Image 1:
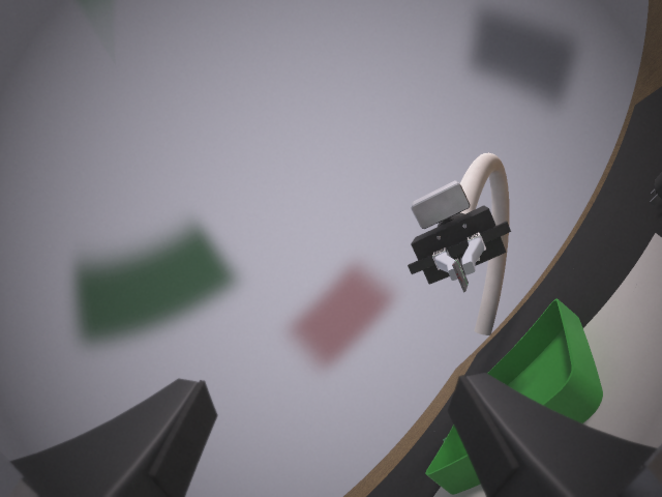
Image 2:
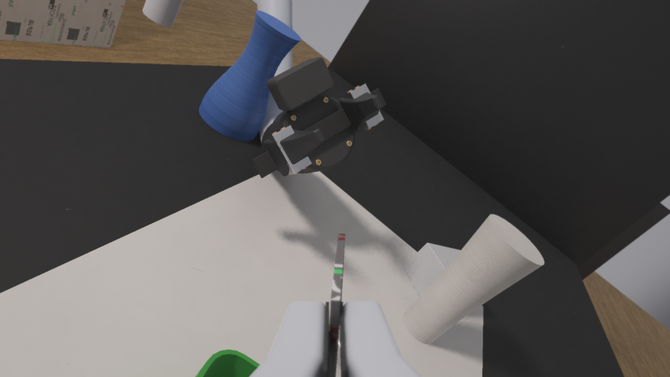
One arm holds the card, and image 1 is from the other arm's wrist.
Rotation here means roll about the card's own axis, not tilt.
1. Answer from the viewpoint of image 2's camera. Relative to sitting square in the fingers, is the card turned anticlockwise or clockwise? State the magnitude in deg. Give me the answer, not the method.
Clockwise, 3 degrees
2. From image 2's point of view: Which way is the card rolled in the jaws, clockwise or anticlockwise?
Clockwise
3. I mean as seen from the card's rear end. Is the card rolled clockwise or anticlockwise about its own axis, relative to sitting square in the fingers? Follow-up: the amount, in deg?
Clockwise, 3 degrees
